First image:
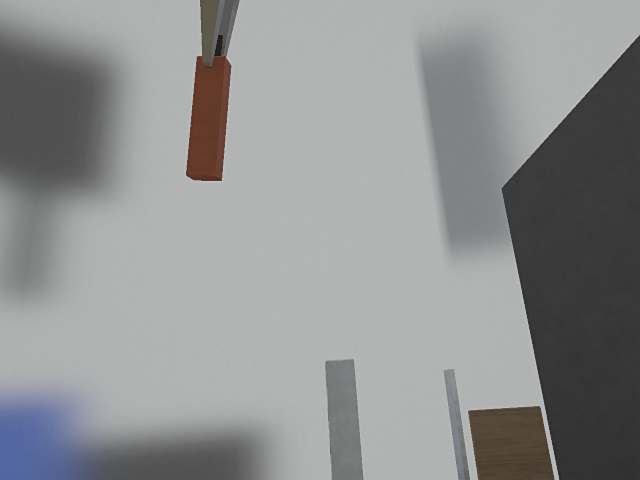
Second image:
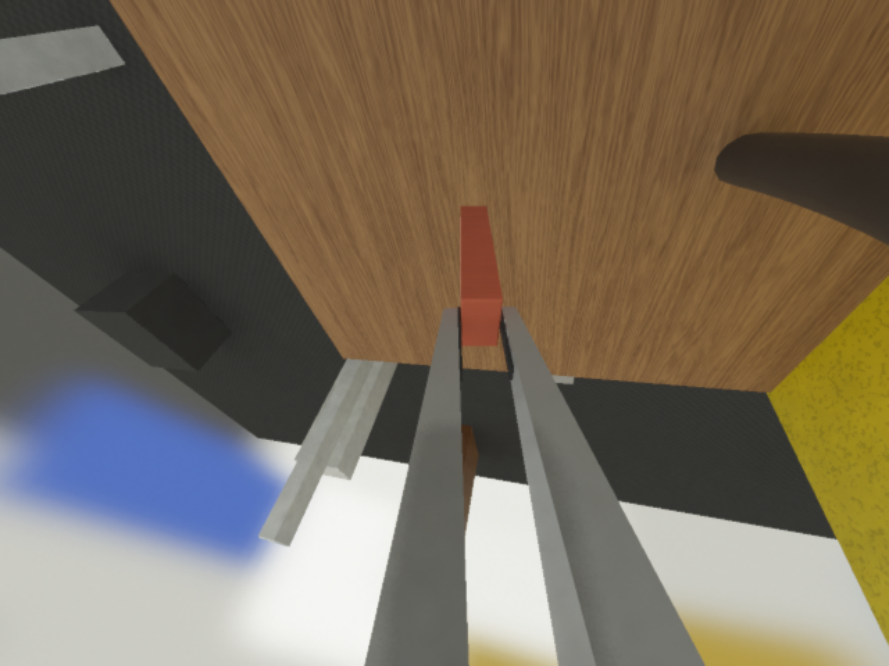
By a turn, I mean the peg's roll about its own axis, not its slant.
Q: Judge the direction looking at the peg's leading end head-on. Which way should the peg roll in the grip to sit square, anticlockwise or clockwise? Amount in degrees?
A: Clockwise, 1°
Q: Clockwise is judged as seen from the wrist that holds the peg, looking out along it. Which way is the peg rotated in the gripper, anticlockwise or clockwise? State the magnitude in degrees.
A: Clockwise, 1°
